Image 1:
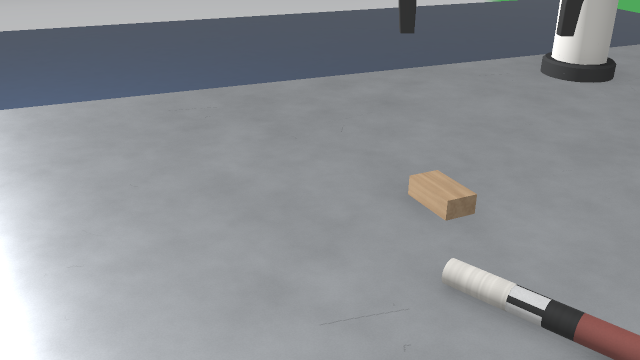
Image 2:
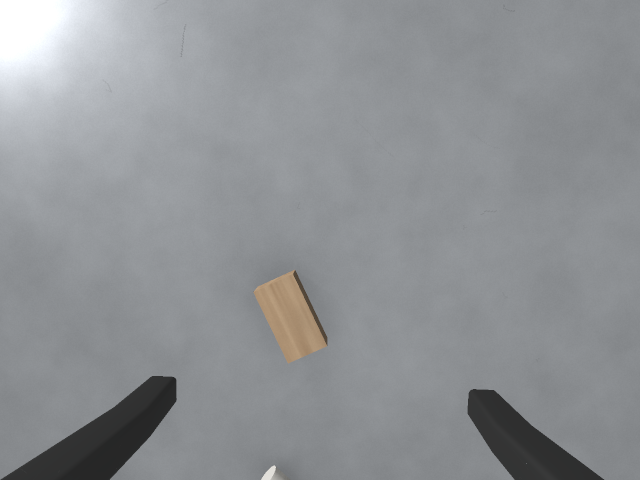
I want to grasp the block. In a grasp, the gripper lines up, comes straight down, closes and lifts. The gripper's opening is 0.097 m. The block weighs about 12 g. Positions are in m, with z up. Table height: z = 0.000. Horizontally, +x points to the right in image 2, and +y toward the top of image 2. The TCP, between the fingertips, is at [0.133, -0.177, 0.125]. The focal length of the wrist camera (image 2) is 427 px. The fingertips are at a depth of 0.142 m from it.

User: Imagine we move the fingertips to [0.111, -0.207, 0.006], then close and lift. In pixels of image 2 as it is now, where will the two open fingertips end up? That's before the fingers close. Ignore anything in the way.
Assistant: [211, 350] and [368, 356]

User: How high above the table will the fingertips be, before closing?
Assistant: 0.006 m

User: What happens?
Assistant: It slips out as the fingers close.
